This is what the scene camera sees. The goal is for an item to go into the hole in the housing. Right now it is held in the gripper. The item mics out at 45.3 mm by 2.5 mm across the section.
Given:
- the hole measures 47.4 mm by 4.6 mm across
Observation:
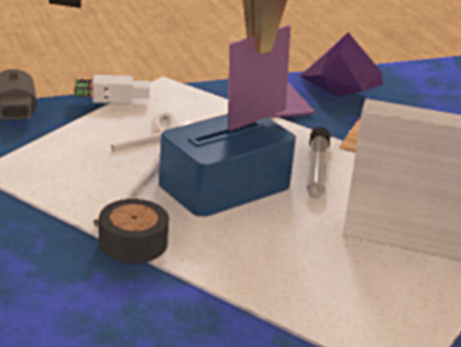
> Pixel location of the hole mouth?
(227, 131)
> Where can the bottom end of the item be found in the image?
(256, 119)
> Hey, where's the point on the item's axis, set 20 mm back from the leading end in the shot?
(258, 92)
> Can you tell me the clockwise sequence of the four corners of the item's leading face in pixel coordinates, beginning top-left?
(227, 129), (283, 108), (285, 110), (229, 131)
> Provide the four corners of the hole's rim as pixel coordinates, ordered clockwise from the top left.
(193, 138), (254, 121), (258, 124), (198, 141)
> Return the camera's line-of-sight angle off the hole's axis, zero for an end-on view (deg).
62
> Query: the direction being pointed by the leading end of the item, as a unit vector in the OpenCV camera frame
[0.01, 0.86, 0.52]
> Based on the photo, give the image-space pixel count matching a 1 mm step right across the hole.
1.6
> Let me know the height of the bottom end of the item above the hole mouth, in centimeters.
0.28
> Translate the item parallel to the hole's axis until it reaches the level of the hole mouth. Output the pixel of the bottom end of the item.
(256, 123)
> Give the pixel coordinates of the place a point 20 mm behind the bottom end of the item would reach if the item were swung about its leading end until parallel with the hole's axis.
(259, 91)
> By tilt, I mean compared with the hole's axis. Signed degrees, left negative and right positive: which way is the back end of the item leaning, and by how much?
-3°
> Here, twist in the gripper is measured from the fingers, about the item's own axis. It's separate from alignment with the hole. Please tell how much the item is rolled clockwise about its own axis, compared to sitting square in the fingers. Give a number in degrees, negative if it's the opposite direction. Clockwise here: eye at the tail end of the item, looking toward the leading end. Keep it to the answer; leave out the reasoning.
0
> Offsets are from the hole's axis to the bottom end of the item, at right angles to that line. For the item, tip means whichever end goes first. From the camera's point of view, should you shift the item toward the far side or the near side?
The near side
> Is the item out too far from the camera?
Yes
